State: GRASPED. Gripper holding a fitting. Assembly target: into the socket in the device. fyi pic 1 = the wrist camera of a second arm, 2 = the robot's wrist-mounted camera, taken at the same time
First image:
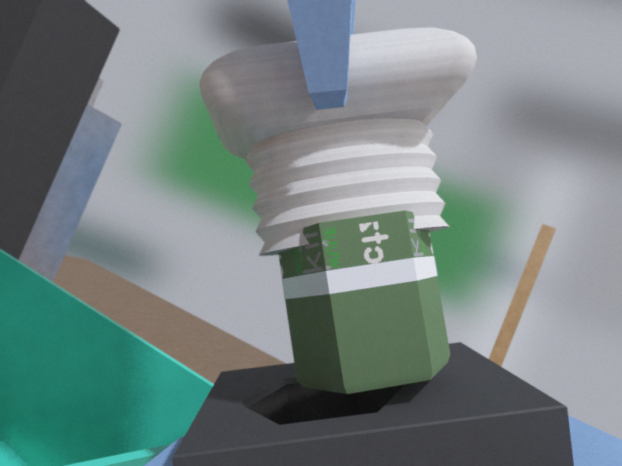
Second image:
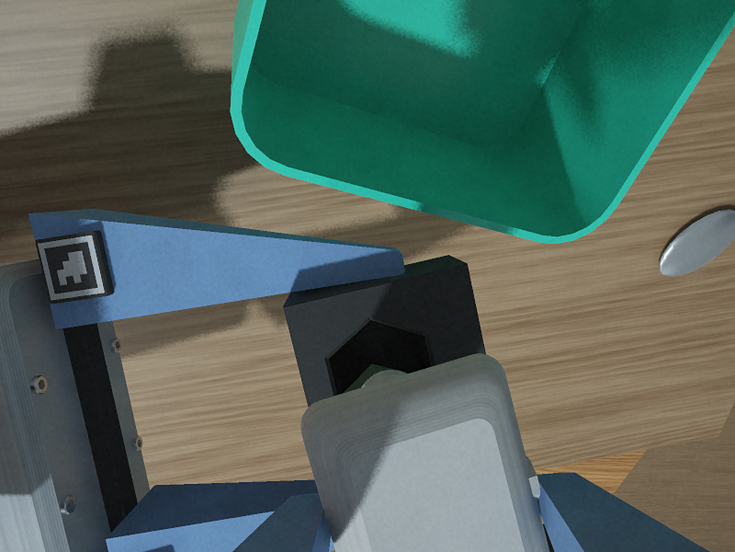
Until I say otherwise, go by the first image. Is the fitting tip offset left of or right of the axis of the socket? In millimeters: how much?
Right, 10.0 mm
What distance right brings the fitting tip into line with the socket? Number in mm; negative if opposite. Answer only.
-10.0
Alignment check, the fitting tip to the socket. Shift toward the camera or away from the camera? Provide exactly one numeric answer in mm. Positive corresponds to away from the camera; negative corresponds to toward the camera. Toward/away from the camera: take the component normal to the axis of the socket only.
1.1
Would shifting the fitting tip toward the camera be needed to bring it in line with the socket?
No
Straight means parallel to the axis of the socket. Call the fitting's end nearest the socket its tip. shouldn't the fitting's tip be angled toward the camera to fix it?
no
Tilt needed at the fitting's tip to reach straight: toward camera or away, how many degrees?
Away, 5°
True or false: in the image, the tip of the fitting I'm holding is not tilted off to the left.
True
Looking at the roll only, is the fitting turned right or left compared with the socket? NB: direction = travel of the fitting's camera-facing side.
Right
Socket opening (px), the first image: (323, 393)
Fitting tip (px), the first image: (375, 374)
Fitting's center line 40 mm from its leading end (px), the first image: (342, 163)
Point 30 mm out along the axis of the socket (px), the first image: (305, 234)
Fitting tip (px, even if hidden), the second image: (385, 416)
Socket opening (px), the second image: (383, 375)
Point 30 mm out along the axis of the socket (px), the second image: (393, 415)
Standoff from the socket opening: 2.8 mm
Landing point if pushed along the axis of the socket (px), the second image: (384, 412)
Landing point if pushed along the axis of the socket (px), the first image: (377, 389)
